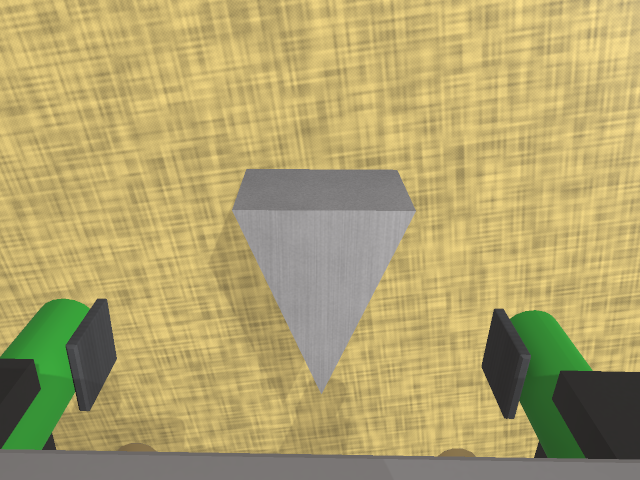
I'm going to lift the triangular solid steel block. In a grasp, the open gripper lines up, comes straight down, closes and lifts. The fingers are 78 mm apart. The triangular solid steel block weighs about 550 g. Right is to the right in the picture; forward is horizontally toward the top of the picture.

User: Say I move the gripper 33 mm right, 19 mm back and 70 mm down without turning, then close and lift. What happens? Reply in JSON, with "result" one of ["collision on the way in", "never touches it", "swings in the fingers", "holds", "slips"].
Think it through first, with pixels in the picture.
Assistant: Open fingertips: (289, 253) and (513, 260)
Their height above the table: 18 mm
Way in: a finger hits the triangular solid steel block at (284, 261).
Answer: {"result": "collision on the way in"}
